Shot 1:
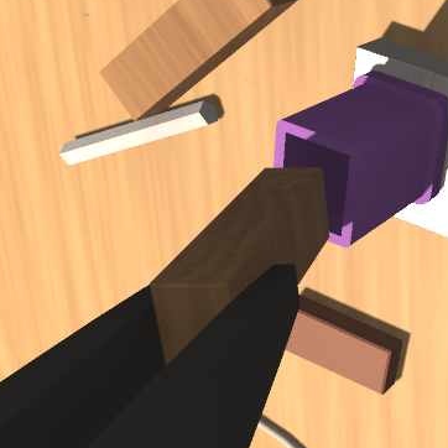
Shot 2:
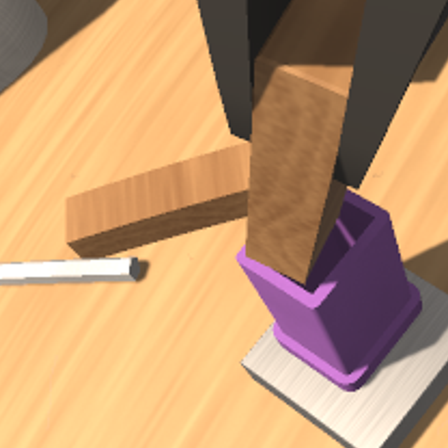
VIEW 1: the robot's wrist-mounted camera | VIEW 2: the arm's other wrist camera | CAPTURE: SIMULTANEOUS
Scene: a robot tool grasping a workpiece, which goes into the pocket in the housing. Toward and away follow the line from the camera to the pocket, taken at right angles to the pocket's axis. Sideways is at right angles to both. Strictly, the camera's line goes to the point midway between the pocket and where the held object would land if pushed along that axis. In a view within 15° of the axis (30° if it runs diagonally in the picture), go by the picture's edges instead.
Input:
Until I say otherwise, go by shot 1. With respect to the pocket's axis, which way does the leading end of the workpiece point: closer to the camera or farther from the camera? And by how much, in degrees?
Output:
Farther, 18°
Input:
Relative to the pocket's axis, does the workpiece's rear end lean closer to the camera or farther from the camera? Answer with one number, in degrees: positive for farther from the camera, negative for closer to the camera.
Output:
-18
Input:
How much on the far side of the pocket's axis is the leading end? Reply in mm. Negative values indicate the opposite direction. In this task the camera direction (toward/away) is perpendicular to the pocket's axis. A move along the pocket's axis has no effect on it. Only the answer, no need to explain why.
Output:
3
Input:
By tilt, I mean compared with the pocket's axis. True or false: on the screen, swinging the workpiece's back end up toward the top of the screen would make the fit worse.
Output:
False
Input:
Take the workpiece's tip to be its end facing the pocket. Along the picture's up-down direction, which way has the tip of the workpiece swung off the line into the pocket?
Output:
Upward
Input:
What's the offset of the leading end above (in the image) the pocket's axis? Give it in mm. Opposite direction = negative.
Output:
-2
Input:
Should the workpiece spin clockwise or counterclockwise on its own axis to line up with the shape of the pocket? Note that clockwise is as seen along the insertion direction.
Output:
Clockwise
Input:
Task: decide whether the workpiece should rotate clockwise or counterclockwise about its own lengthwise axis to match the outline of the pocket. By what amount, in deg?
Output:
Clockwise, 14°
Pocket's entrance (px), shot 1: [313, 185]
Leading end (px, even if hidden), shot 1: [298, 202]
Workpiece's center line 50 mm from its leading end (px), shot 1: [218, 300]
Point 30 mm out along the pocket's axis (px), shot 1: [222, 236]
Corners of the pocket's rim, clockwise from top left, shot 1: [285, 131], [350, 155], [341, 236], [279, 212]
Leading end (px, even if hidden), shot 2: [292, 236]
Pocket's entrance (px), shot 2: [312, 235]
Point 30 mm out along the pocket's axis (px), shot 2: [267, 140]
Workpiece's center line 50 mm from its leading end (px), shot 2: [320, 80]
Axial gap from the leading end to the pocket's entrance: 4 mm
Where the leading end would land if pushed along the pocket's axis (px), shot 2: [297, 245]
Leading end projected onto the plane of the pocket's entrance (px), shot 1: [308, 196]
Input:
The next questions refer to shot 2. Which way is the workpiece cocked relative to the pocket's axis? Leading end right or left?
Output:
Left
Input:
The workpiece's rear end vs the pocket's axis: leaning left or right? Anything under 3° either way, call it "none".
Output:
Right
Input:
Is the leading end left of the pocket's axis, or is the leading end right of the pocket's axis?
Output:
Left
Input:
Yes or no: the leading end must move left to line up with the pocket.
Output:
No
